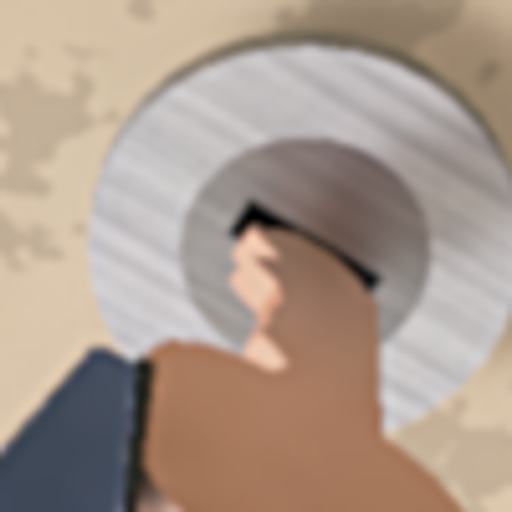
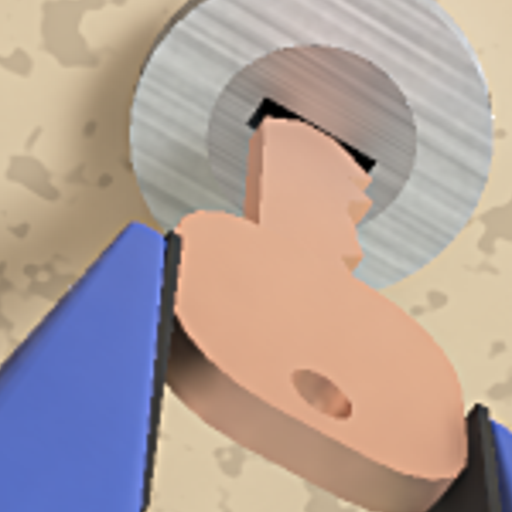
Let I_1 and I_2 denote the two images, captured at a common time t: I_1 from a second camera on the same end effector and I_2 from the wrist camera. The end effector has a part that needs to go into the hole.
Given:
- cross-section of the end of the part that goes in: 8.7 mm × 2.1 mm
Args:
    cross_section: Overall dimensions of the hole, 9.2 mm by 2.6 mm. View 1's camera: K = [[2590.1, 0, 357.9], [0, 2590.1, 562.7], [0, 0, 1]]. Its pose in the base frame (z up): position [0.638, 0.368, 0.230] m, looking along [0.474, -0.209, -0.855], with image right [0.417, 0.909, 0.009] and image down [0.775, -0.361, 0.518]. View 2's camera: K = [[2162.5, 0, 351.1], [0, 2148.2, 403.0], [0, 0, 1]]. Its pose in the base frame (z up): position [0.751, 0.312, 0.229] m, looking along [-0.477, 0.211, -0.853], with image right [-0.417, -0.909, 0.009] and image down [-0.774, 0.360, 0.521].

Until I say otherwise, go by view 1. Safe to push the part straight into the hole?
Yes. It's lined up and straight, so guide it straight in.
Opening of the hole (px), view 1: [305, 255]
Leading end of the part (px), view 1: [305, 258]
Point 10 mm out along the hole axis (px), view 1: [304, 330]
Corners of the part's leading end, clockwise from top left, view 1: [296, 233], [334, 255], [315, 282], [277, 260]
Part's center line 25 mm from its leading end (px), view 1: [301, 465]
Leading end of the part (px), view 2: [311, 142]
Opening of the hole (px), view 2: [311, 143]
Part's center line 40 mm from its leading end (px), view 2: [306, 451]
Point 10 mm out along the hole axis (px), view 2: [310, 206]
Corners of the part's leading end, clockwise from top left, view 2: [303, 121], [335, 140], [319, 162], [287, 144]
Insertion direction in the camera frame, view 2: [-0.01, -0.52, 0.85]
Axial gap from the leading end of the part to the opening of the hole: 0.2 mm
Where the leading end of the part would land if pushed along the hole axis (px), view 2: [311, 141]
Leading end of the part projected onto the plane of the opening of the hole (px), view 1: [306, 257]
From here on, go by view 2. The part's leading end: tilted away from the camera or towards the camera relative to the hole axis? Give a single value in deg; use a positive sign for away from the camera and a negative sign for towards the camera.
-0.1
